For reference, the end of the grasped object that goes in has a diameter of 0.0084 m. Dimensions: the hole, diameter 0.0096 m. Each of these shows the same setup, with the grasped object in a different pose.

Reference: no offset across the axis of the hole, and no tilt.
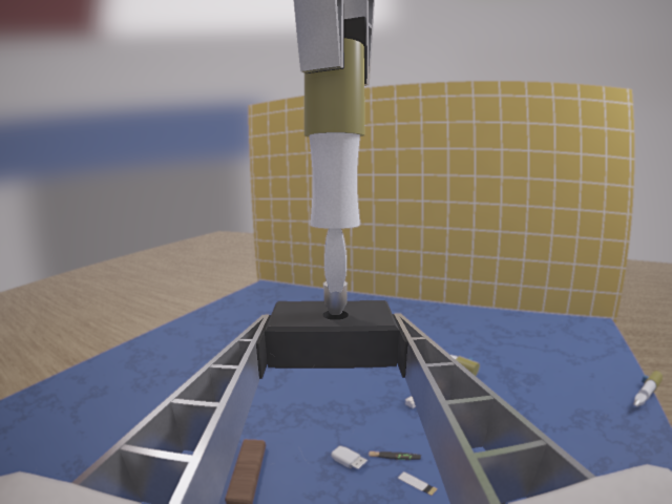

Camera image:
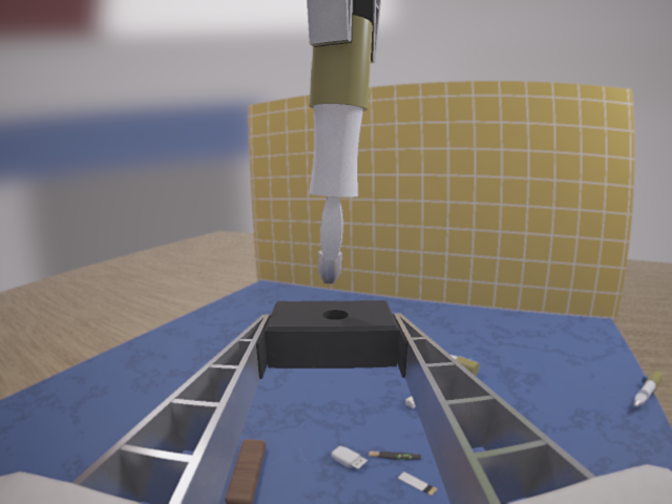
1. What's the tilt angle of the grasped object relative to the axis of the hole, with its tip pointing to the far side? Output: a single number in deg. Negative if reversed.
2
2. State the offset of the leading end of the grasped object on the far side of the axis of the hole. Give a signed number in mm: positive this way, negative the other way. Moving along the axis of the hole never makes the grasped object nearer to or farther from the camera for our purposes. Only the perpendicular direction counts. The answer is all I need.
5

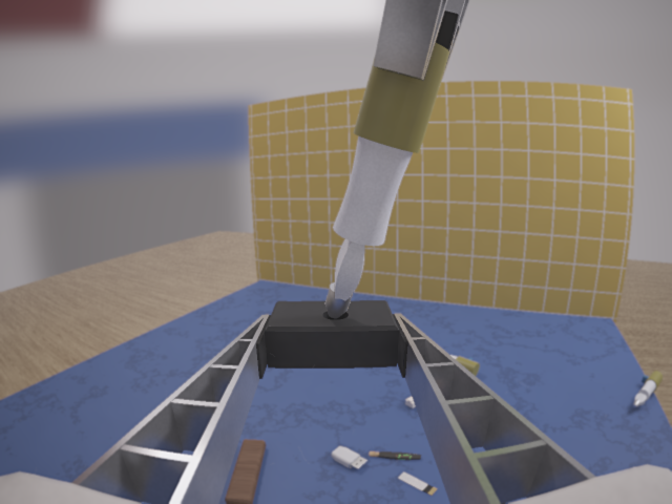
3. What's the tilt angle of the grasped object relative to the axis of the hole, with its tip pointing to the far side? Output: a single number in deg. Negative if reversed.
12
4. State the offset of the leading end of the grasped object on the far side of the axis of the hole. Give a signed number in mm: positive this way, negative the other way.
-2

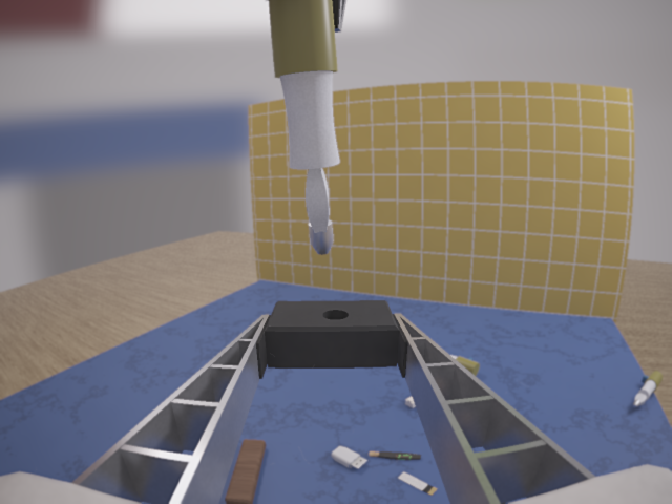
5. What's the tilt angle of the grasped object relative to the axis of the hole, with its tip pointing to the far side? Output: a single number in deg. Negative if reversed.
11
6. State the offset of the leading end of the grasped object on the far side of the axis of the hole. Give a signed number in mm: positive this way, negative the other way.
6

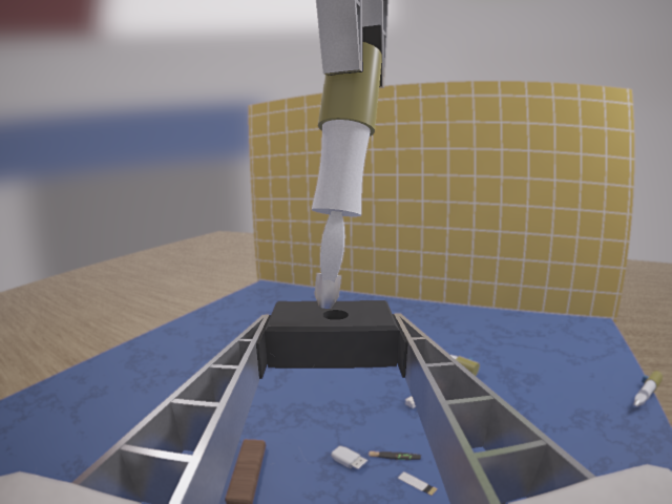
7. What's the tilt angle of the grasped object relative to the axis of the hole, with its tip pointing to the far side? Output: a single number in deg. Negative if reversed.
-14
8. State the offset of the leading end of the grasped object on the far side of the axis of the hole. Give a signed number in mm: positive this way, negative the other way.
-8

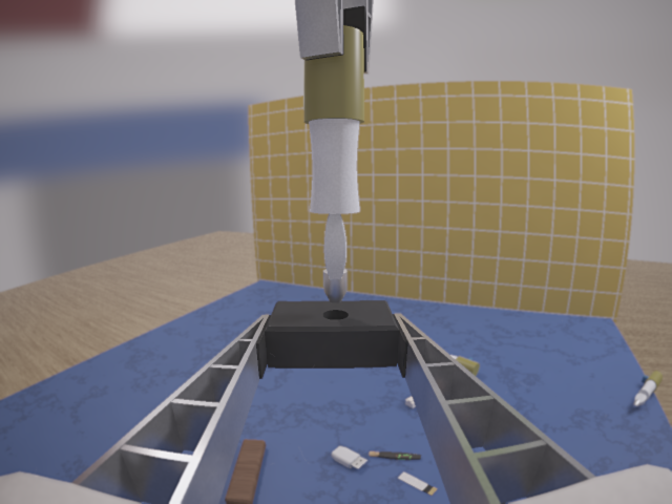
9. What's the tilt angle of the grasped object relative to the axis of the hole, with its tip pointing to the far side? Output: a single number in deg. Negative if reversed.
0
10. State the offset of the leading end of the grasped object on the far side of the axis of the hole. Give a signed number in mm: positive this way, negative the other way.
0

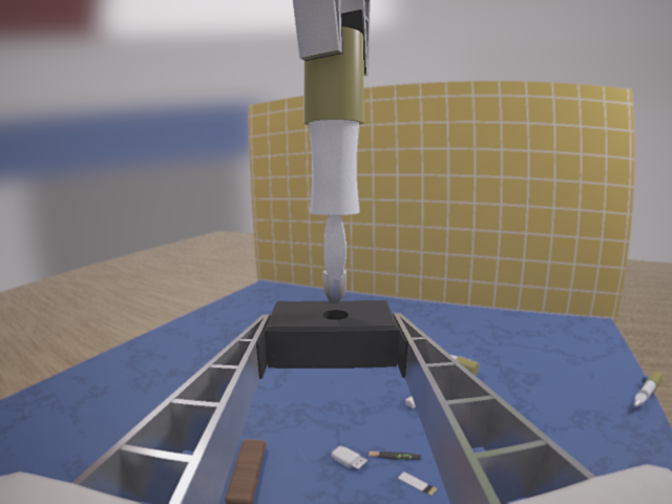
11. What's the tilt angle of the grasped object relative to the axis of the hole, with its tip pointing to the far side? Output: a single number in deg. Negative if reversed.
0
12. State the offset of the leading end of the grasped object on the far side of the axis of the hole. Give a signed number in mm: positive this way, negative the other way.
0
